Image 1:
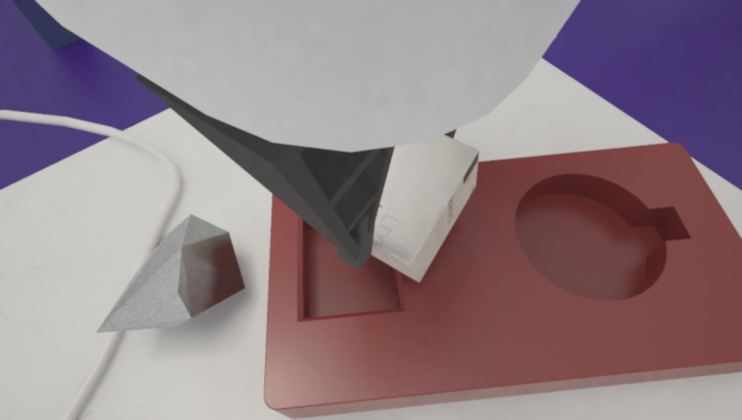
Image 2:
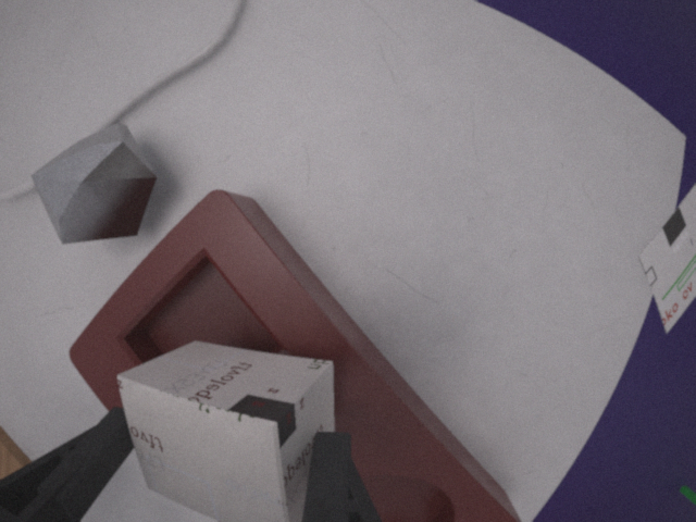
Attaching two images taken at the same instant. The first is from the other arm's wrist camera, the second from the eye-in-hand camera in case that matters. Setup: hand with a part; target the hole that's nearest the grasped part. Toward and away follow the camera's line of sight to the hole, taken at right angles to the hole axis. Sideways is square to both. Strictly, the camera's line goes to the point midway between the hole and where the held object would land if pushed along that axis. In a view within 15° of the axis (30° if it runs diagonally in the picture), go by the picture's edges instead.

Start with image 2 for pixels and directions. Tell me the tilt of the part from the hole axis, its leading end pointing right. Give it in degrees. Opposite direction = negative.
12
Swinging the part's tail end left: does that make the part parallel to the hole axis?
No
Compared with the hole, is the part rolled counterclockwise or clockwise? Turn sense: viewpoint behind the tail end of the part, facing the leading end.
Clockwise
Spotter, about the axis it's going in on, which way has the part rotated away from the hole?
Clockwise
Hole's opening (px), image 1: (347, 255)
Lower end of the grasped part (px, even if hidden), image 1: (409, 213)
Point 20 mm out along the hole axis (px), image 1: (342, 233)
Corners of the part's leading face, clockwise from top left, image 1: (401, 153), (473, 187), (418, 280), (347, 238)
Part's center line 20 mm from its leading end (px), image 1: (403, 196)
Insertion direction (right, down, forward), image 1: [0.05, 0.52, 0.85]
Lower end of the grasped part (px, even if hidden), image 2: (262, 405)
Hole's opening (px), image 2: (192, 346)
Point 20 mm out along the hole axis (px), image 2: (164, 368)
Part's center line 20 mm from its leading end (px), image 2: (227, 437)
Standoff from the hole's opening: 11 mm
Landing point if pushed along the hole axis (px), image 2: (270, 390)
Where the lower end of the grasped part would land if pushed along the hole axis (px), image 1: (408, 225)
